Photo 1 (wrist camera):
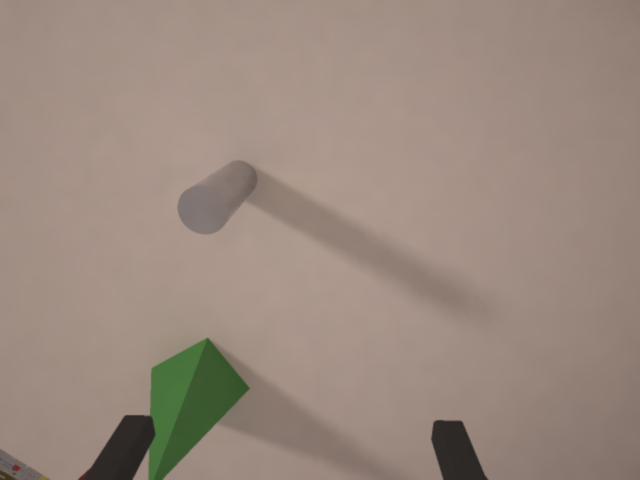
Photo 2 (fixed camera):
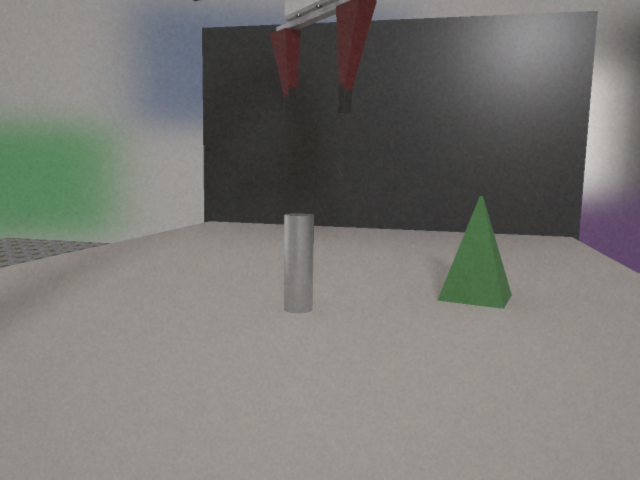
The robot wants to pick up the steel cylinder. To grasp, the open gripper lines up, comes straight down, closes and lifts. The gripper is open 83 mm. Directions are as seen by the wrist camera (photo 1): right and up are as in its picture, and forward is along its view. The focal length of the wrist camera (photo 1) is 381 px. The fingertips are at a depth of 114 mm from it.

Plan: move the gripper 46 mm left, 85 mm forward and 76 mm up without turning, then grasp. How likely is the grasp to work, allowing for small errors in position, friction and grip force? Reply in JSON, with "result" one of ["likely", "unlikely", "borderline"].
{"result": "likely"}

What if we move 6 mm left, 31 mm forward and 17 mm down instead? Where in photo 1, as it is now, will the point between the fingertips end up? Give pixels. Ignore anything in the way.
(282, 432)

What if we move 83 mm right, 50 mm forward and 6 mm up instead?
(493, 356)

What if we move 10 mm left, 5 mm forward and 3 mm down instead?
(263, 428)

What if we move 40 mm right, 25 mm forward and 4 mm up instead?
(405, 381)

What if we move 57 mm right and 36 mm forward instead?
(443, 382)

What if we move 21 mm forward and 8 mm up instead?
(296, 376)

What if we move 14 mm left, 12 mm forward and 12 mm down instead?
(253, 447)
